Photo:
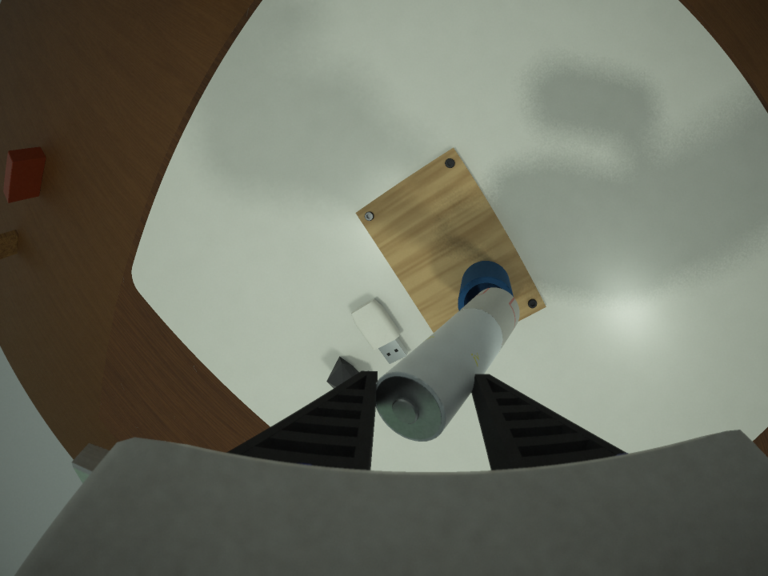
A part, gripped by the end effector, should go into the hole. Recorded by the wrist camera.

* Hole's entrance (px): [486, 304]
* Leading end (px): [495, 311]
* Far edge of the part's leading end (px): [496, 334]
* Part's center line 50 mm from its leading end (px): [437, 377]
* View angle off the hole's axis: 21 degrees
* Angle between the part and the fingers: 32 degrees
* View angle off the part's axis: 26 degrees
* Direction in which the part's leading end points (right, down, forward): [0.55, -0.27, 0.79]
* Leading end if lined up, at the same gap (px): [486, 325]
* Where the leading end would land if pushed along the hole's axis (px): [494, 292]

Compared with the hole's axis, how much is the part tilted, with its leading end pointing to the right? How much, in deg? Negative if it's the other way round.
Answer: 18

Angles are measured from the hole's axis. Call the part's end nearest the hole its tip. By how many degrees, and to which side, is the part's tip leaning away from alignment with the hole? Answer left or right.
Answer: 18 degrees, right

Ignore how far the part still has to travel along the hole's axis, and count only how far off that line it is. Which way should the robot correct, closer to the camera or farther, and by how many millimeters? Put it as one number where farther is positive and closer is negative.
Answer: +5.3 mm

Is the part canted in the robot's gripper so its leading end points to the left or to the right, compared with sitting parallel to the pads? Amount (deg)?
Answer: Right, 32 degrees

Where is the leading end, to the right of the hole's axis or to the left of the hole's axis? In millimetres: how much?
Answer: Right, 3.8 mm

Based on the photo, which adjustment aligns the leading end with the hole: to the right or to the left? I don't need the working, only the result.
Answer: Left
